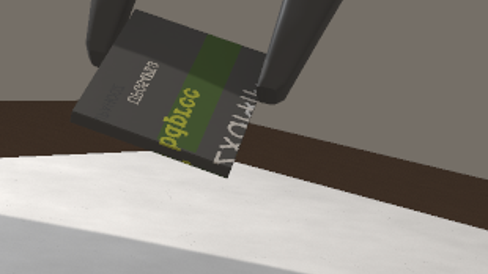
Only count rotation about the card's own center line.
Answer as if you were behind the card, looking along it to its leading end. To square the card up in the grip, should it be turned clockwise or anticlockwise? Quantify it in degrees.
Clockwise, 9°
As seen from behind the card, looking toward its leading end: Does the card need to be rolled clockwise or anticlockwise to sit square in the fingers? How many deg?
Clockwise, 9°
